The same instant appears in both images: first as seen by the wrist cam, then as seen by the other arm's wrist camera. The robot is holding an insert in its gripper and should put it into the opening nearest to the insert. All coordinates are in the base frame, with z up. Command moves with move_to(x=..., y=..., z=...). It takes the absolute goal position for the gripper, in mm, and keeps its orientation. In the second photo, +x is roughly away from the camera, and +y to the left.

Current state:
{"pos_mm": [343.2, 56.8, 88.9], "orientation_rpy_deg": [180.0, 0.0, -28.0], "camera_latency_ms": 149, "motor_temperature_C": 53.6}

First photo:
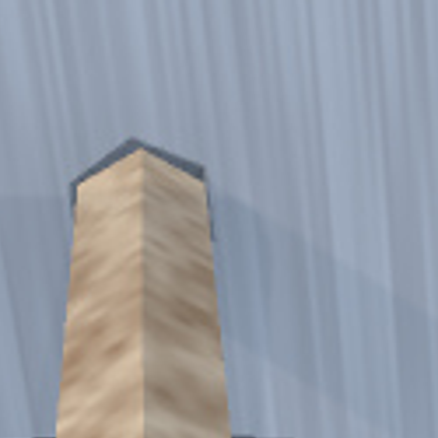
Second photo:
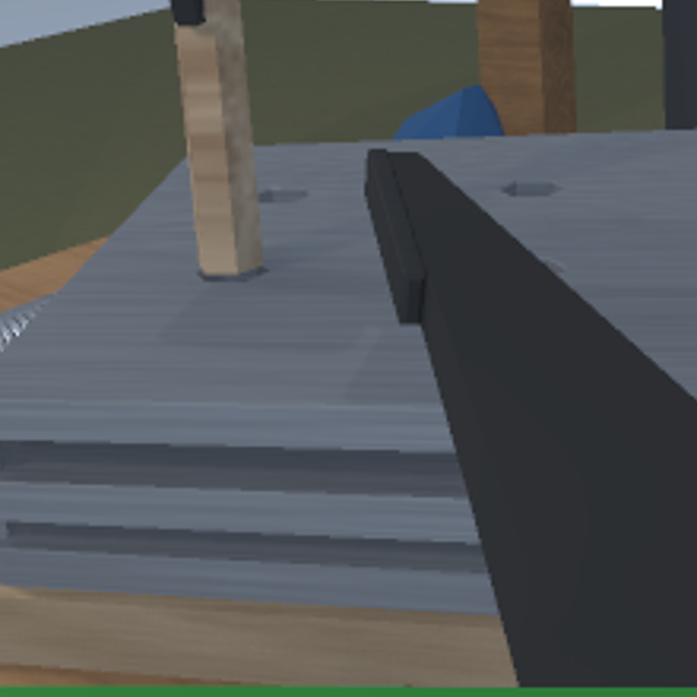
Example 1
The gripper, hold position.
move_to(x=343.2, y=56.8, z=88.9)
